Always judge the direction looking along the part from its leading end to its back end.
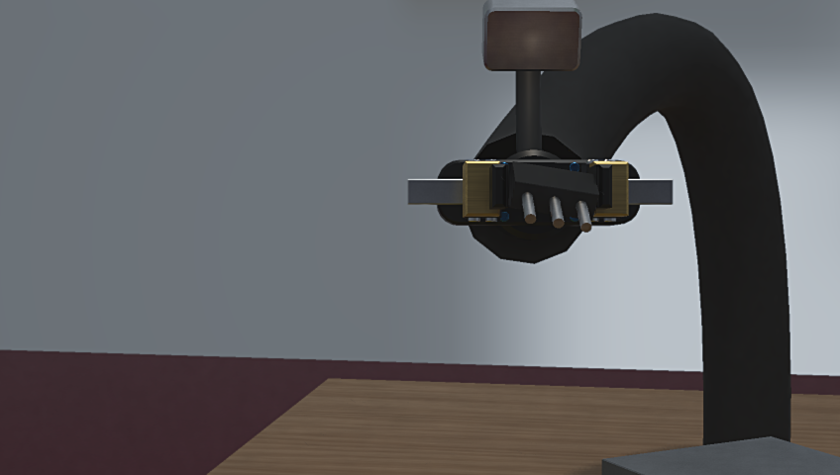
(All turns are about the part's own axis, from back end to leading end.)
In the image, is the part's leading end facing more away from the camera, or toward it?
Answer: toward
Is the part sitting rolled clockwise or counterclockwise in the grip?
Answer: clockwise
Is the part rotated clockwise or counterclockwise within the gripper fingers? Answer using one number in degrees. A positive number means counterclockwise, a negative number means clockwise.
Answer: -10
